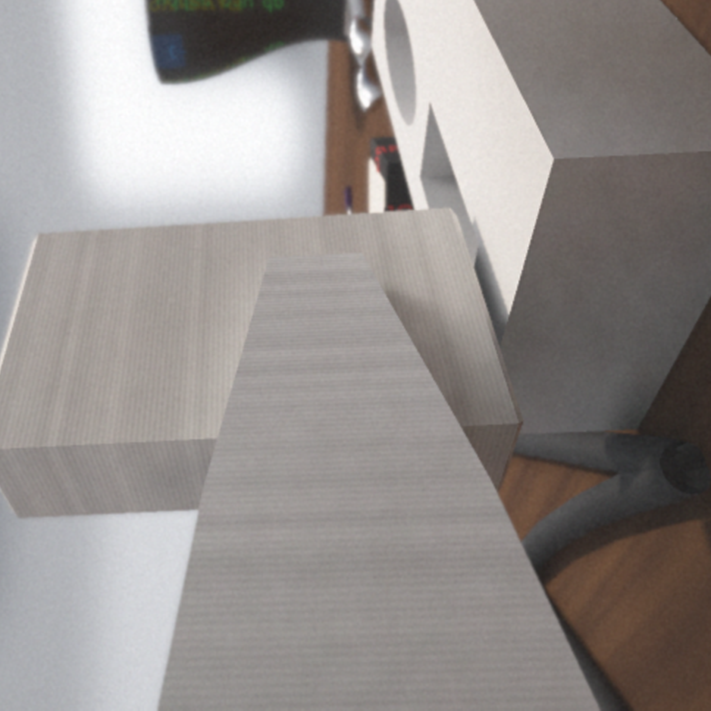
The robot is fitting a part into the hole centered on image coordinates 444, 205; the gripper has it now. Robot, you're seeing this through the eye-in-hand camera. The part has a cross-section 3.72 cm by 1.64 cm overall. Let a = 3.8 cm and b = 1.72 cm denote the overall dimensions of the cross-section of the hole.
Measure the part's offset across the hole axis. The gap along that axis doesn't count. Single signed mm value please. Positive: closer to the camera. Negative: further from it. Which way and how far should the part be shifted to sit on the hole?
-24.1
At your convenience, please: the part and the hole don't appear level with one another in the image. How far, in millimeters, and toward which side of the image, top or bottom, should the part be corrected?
Toward the top, 20.7 mm
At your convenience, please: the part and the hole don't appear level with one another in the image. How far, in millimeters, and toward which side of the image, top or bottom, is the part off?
Toward the bottom, 20.7 mm
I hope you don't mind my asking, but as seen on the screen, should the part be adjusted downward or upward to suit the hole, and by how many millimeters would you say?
Upward, 20.7 mm
